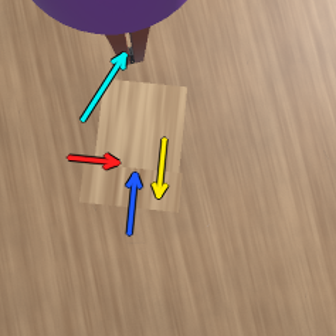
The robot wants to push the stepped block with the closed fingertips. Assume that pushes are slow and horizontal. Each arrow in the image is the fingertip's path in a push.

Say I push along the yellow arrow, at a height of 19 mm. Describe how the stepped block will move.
It slides, and turns clockwise by about 25° (seen from above).
